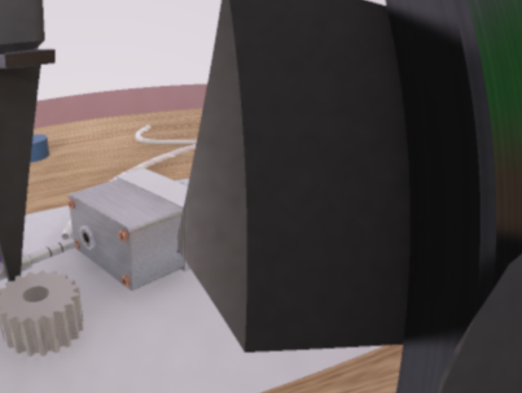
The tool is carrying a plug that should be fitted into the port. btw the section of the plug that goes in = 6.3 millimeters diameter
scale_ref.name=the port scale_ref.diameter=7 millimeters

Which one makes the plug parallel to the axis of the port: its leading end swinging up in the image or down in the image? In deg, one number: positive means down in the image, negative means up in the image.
0.0
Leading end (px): (74, 242)
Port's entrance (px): (86, 237)
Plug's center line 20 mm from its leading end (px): (44, 254)
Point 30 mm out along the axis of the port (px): (41, 255)
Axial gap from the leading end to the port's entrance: 8.3 mm
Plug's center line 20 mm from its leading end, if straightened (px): (44, 254)
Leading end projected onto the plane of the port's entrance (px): (86, 237)
